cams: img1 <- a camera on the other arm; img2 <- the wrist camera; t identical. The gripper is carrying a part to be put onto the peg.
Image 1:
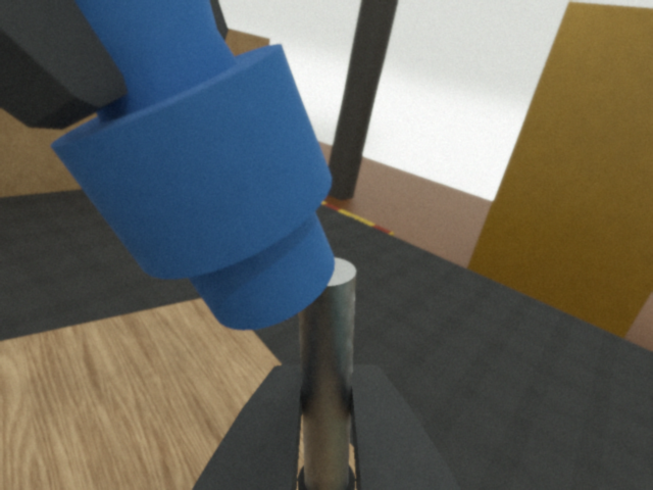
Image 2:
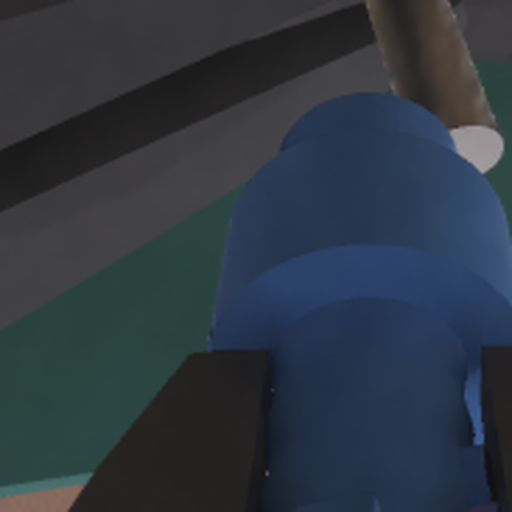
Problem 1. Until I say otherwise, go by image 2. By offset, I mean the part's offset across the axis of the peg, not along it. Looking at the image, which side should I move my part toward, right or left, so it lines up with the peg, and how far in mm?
Right, 12.0 mm

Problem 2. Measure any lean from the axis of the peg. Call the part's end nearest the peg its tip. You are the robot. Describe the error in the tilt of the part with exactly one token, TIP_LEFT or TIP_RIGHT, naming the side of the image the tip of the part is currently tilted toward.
TIP_RIGHT

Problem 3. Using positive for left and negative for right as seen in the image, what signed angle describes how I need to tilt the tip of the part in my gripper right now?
8°

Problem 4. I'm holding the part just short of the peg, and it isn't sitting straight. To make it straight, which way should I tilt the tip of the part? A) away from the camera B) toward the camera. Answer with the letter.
B

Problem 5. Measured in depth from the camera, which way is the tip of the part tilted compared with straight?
Away from the camera

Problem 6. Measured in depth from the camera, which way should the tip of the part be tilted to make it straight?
Toward the camera

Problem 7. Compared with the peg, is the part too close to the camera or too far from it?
Too close

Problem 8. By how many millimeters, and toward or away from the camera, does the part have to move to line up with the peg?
9.0 mm away from the camera.
